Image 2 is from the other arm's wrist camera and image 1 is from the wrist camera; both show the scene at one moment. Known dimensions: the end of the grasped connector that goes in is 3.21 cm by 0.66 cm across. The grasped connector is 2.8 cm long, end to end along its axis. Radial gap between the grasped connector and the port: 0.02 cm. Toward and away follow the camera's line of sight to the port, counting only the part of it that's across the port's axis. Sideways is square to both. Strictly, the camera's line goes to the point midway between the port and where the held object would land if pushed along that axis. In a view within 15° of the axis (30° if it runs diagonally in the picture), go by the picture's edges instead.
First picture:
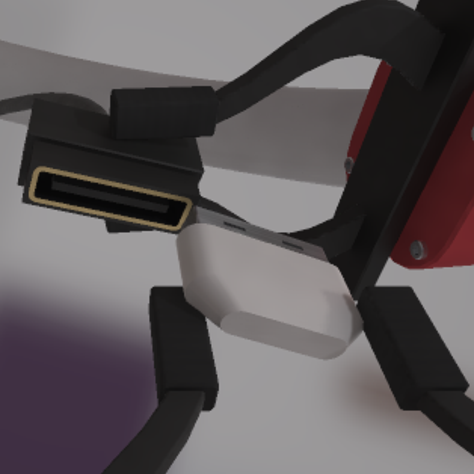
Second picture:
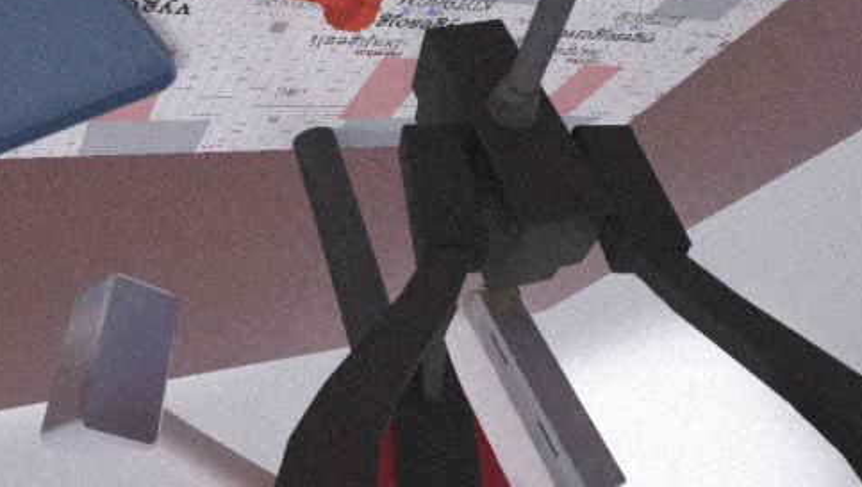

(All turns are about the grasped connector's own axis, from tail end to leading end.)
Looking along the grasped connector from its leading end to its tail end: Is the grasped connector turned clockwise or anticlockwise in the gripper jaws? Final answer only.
anticlockwise
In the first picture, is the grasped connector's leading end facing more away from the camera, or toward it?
away
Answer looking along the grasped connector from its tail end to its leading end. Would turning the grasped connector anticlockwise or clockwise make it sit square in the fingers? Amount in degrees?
anticlockwise, 21 degrees
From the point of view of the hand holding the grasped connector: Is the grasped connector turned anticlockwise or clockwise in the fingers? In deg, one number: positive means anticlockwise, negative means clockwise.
-21
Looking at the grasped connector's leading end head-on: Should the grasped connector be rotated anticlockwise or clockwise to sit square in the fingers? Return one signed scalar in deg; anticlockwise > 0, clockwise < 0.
-21
